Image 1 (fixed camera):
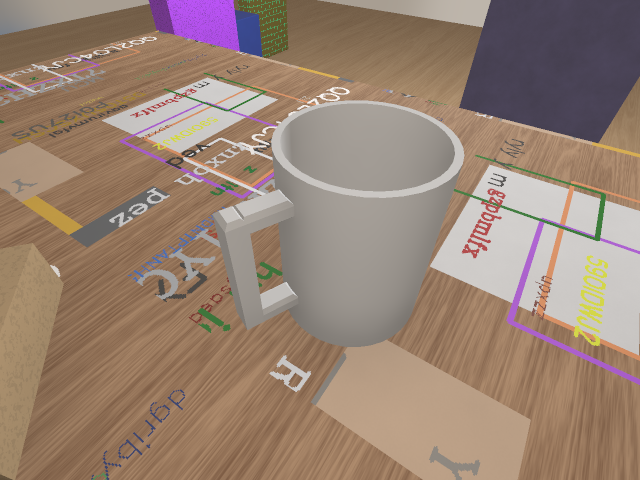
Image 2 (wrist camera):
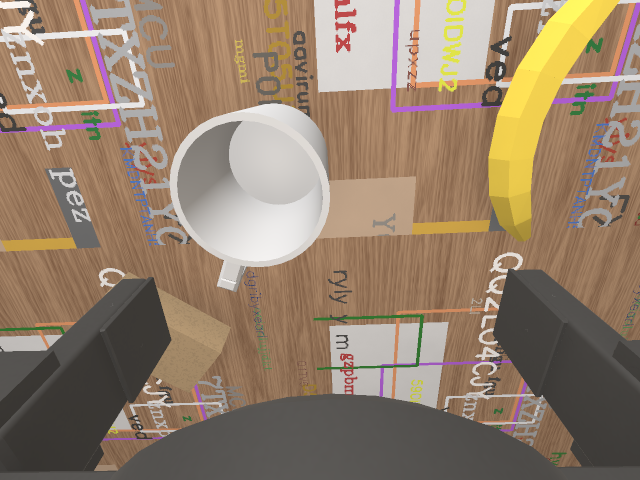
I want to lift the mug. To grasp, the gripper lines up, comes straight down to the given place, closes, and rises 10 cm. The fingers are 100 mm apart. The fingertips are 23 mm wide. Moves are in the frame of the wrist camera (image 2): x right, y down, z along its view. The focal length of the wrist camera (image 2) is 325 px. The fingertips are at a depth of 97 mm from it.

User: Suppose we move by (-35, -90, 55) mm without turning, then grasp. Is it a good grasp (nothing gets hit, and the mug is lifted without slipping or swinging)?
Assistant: No

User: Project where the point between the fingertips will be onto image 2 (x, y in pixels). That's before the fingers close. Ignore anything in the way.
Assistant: (250, 89)

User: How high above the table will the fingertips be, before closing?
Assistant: 80 mm

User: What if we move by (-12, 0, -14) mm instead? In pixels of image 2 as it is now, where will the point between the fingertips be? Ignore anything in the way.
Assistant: (283, 317)

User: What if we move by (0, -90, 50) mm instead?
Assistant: (326, 85)

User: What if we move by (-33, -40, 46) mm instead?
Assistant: (251, 193)

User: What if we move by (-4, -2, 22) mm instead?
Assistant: (316, 288)

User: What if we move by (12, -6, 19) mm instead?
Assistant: (362, 279)

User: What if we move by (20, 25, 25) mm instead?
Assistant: (379, 358)

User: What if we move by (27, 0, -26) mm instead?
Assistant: (458, 330)

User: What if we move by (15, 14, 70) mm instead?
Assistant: (354, 305)
